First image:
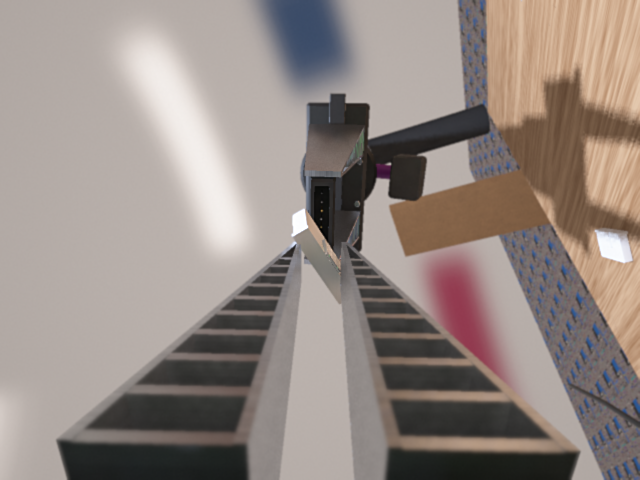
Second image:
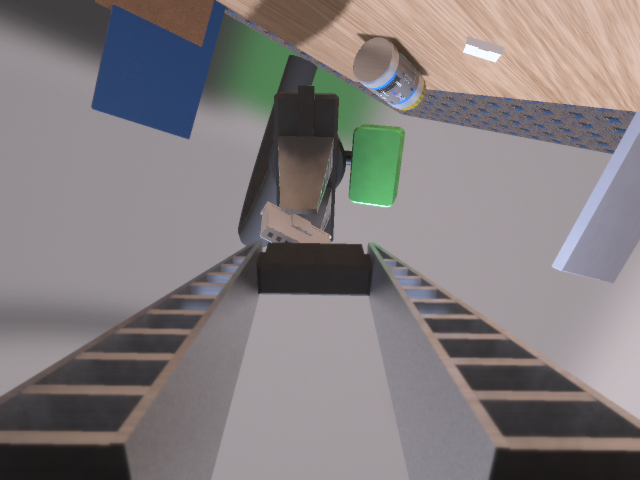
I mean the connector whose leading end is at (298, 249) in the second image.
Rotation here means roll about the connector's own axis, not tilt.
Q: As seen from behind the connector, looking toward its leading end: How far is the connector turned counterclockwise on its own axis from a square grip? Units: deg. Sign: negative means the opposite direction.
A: 31.4
